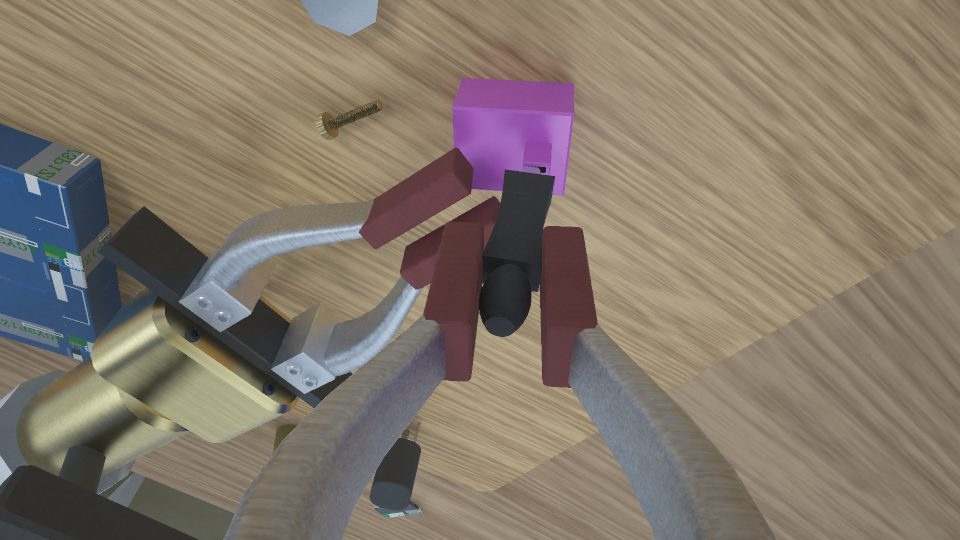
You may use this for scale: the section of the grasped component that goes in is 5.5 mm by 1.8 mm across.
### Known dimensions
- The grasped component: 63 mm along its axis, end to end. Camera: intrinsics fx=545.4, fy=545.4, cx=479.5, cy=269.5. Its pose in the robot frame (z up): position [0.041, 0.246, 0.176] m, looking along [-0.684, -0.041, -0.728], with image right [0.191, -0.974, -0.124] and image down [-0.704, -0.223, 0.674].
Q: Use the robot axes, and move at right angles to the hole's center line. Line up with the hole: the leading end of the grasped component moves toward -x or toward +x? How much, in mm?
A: 0 mm

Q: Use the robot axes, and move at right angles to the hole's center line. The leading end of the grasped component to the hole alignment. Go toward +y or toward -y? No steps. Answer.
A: -y

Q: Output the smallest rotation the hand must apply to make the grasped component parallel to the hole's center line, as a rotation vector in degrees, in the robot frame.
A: [3, 2, 0]

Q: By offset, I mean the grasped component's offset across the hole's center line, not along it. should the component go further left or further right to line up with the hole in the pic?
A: further right

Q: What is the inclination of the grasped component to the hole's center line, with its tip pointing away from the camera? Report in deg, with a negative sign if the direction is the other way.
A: -1.1

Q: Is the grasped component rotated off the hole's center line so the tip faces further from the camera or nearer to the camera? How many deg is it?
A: nearer, 1.1°

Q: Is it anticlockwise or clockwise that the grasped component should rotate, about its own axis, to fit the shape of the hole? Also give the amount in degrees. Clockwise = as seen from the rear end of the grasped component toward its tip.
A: anticlockwise, 2.8°

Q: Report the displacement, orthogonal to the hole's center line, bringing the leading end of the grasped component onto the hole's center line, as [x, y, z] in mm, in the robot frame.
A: [-0.3, -1.5, 0.0]

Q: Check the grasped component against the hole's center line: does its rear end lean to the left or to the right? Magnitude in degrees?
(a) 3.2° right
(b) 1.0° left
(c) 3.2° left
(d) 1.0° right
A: c

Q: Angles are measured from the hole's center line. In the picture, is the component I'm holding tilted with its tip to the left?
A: No

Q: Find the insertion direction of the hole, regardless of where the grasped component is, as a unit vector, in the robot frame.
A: [0.00, 0.00, -1.00]
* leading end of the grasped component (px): (531, 168)
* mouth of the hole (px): (536, 169)
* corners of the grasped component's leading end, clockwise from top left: (525, 165), (538, 167), (537, 171), (524, 169)
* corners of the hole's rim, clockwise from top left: (526, 165), (546, 167), (545, 173), (526, 171)
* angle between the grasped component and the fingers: 10.6°
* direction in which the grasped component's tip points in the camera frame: [0.18, -0.68, 0.71]
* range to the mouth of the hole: 16.7 cm
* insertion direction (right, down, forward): [0.12, -0.67, 0.73]
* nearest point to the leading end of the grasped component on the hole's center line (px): (536, 170)
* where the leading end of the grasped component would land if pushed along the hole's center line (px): (531, 167)
